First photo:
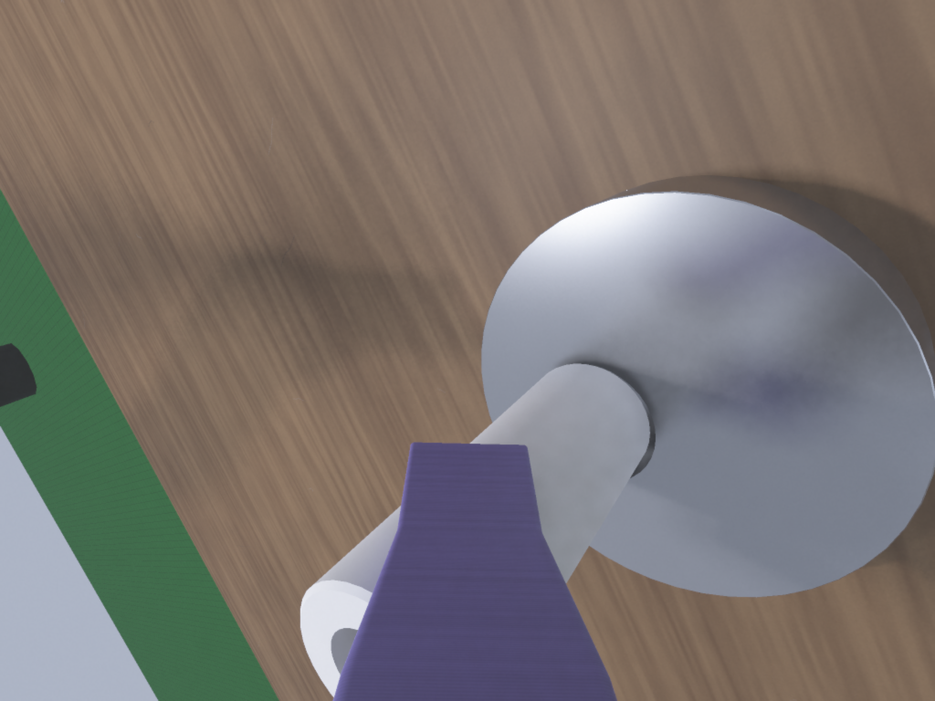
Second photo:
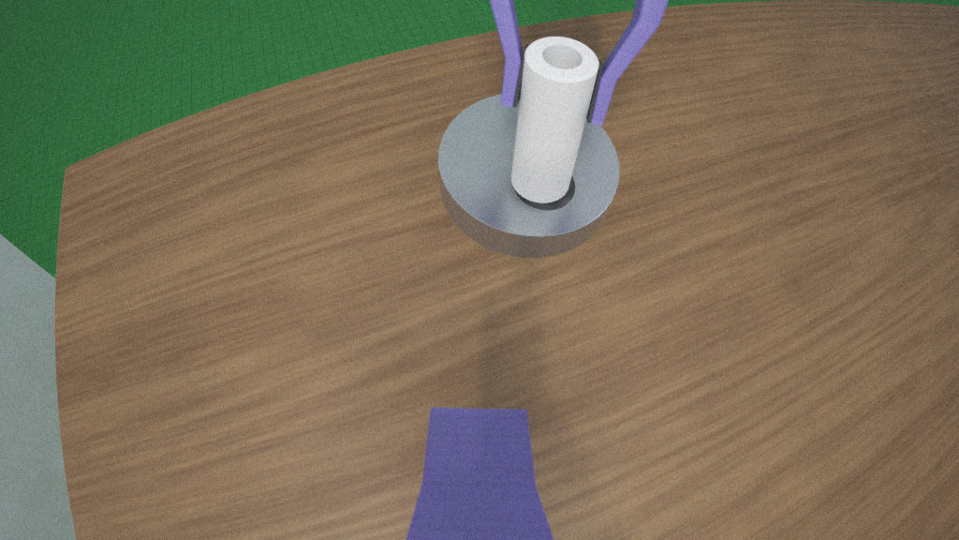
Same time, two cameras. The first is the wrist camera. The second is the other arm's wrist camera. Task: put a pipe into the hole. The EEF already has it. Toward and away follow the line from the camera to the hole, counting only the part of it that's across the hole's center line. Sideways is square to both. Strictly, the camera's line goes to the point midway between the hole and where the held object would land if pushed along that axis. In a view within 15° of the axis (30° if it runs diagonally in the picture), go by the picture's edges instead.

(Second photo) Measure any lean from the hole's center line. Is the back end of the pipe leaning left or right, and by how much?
Left, 2°
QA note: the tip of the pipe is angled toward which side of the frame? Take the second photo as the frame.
Right
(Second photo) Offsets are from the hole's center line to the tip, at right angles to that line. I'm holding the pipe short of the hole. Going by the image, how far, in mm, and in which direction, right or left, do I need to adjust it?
3.1 mm, right
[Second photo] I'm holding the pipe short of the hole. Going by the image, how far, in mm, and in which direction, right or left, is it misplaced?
3.1 mm, left
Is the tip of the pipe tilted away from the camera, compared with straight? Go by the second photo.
No
